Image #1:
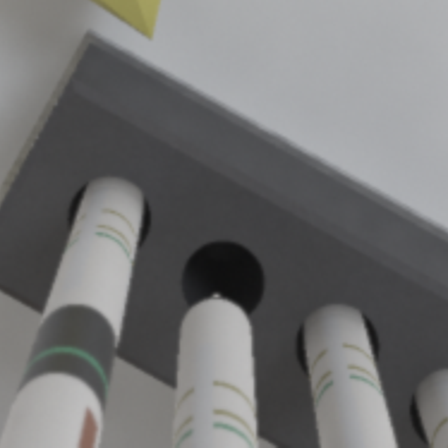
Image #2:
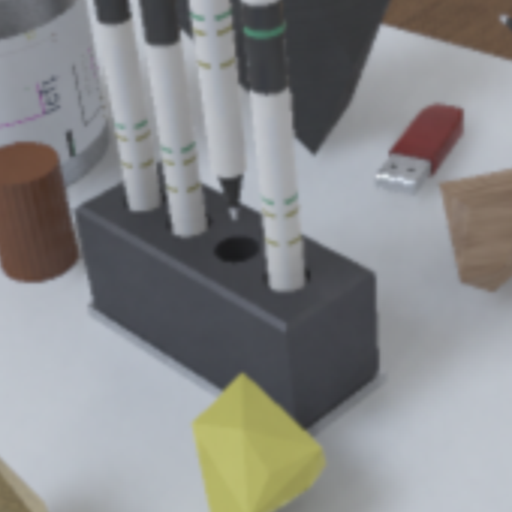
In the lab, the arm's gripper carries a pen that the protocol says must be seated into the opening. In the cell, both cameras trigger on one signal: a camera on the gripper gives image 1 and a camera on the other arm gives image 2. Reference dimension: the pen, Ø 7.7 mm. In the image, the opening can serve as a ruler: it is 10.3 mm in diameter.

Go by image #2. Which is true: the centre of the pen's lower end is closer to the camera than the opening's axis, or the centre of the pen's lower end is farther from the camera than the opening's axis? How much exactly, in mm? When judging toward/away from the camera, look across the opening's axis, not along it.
closer, 1 mm

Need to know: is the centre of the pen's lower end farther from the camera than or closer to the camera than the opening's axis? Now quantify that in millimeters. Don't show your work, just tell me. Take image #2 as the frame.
closer, 1 mm

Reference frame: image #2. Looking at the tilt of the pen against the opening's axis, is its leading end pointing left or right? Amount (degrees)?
0 deg
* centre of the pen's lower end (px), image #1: (216, 298)
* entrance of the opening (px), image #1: (223, 282)
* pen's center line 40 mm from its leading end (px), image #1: (214, 427)
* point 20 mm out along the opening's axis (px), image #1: (223, 335)
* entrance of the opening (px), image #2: (236, 249)
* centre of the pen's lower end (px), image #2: (235, 218)
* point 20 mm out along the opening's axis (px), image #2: (227, 173)
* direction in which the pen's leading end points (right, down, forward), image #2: [0.04, 0.79, 0.62]
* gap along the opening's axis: 9 mm
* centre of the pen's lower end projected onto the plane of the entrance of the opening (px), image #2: (239, 251)
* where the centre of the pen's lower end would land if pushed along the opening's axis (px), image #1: (216, 276)

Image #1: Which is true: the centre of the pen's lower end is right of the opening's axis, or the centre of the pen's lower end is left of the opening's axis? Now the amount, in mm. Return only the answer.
left, 1 mm

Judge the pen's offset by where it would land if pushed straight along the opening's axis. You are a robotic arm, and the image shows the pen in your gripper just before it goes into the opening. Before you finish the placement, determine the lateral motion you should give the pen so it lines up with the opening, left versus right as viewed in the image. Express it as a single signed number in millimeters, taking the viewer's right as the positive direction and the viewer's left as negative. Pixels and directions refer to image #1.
+1 mm
